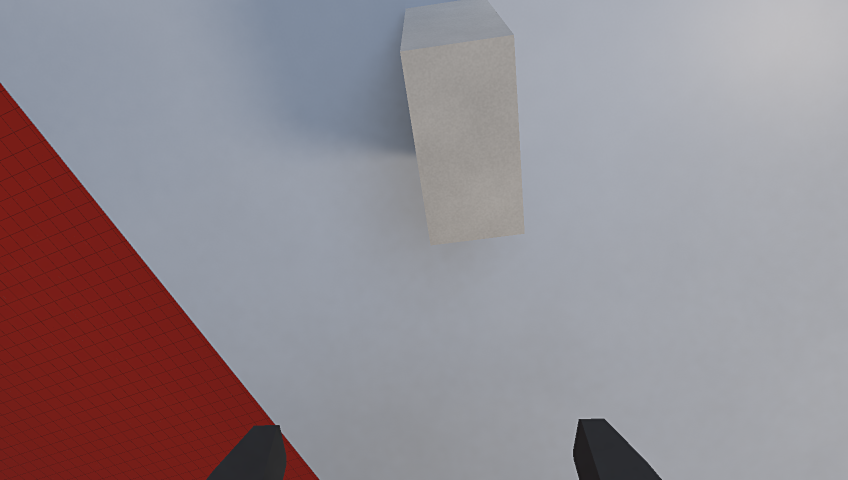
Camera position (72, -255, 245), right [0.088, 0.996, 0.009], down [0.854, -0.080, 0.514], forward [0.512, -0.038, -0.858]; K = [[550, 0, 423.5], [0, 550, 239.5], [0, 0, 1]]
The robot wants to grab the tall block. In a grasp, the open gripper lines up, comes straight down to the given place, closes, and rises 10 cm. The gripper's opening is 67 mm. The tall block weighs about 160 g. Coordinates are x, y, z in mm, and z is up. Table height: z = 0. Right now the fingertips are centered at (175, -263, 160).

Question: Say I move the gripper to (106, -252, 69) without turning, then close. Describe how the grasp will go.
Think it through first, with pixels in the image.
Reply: Open fingertips: (331, 43) and (550, 38)
Their height above the table: 69 mm
Way in: clear.
The fingers overlap it by 12 mm from their tips.
Width at the pads: 33 mm
Once gripped, the pads press on it about 5° from head-on.
Weight: about 160 g
Center of mass: (459, 110), 31 mm horizontally from the middle of where it's gripped
The pads can hold that.
Answer: It's held firmly, and lifts cleanly.
